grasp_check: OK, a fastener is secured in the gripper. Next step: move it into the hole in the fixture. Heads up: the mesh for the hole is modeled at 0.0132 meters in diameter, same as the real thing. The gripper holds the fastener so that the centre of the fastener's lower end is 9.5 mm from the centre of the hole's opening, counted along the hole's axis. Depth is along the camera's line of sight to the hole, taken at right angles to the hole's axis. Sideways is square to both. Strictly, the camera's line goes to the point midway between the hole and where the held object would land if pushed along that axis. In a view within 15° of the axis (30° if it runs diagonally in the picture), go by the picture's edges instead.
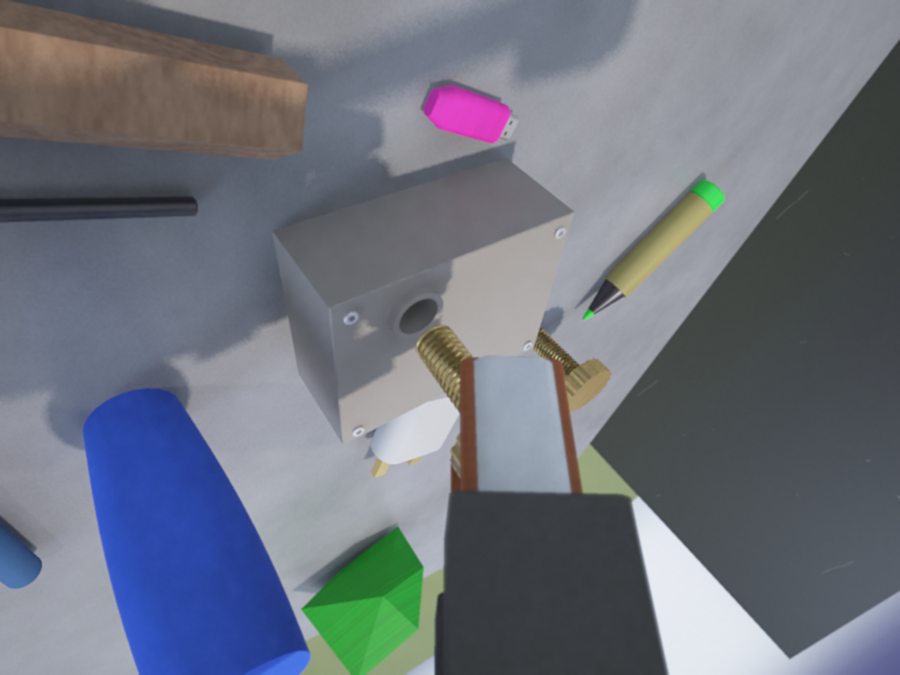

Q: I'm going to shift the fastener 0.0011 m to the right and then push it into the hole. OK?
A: Not yet. Tilt the fastener's tail end 3 degrees to the right and 5 degrees further from the camera, pivoting on its leading end. Then make that move, and slide it straight in.
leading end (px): [433, 340]
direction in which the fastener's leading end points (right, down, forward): [-0.50, -0.64, 0.58]
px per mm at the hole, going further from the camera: 2.0
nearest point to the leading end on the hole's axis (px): [437, 338]
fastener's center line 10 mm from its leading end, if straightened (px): [453, 364]
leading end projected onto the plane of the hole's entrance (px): [415, 318]
